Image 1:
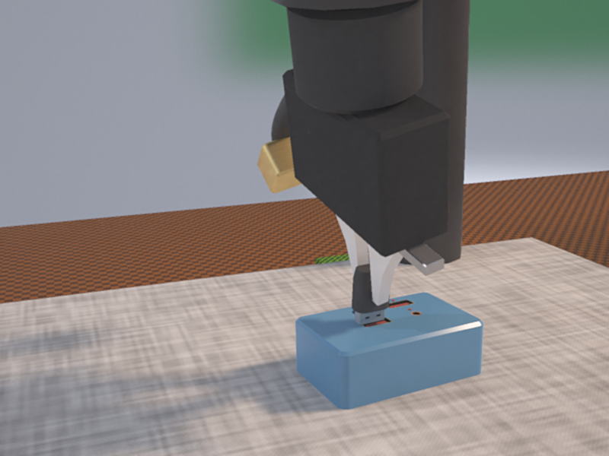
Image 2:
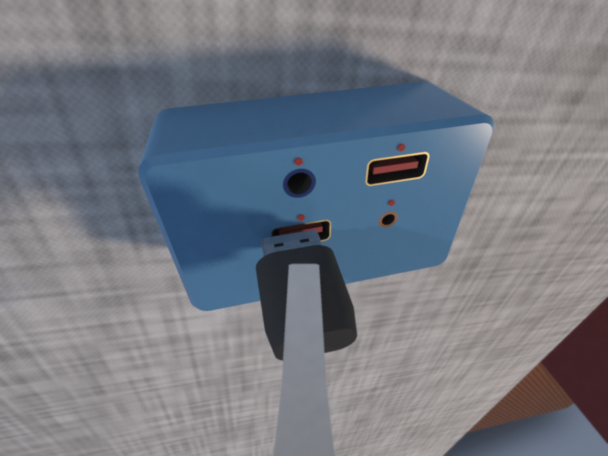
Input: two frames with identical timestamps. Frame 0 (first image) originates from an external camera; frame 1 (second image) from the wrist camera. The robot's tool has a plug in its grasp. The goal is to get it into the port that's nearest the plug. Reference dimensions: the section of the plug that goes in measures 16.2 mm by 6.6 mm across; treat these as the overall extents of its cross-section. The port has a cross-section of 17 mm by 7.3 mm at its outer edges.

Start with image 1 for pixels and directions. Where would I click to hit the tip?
(369, 320)

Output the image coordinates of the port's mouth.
(375, 322)

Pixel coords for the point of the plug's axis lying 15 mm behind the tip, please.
(370, 295)

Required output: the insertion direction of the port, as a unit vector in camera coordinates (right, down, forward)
[0.02, 0.97, 0.25]

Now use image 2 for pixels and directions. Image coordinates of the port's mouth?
(301, 234)

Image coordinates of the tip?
(289, 241)

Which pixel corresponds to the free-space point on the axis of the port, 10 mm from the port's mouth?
(309, 257)

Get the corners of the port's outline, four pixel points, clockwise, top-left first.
(272, 229), (329, 220), (329, 238), (274, 248)

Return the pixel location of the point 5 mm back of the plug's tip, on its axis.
(293, 254)

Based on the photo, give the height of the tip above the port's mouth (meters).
0.0020

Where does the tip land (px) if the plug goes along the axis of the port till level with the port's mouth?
(288, 236)

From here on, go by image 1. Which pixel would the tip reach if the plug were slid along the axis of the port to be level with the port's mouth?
(369, 323)

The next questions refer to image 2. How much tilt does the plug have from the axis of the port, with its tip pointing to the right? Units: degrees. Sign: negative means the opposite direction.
1

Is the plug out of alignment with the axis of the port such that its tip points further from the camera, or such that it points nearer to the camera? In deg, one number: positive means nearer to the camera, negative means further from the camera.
6

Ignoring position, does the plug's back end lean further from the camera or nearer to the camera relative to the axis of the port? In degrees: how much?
6° further

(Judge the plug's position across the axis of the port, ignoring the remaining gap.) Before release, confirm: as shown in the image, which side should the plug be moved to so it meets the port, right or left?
Right
